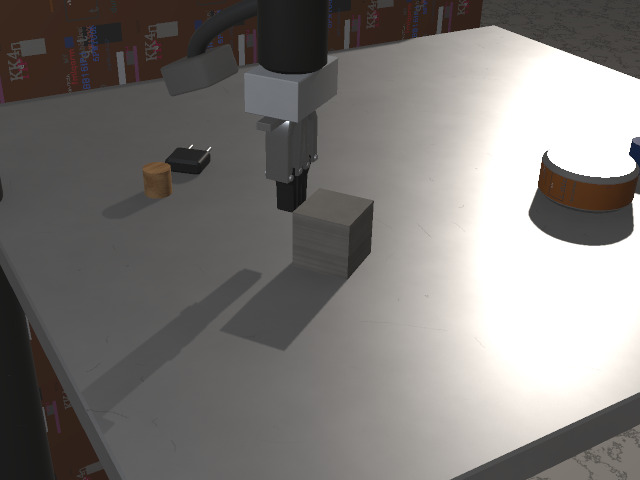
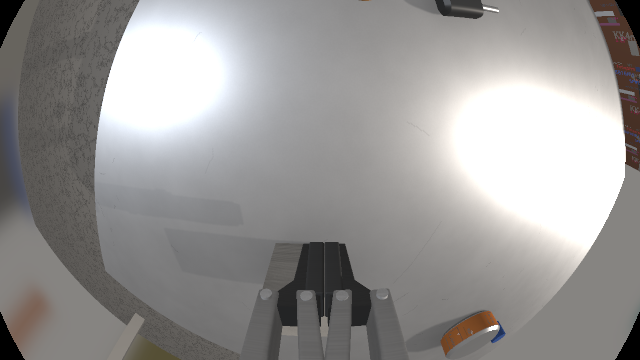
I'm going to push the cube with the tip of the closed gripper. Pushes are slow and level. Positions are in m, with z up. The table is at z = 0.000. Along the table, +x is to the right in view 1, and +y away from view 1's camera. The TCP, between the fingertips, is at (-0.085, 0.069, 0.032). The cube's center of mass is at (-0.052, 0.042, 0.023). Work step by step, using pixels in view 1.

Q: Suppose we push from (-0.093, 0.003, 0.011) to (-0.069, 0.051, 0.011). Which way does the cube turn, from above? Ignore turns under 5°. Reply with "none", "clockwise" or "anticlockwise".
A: Center of mass: (332, 233)
Path: (277, 272) to (309, 240)
Looking along the push, its line passes 0.020 m left of the center of mass.
Pushing on the left turns it clockwise.
Answer: clockwise
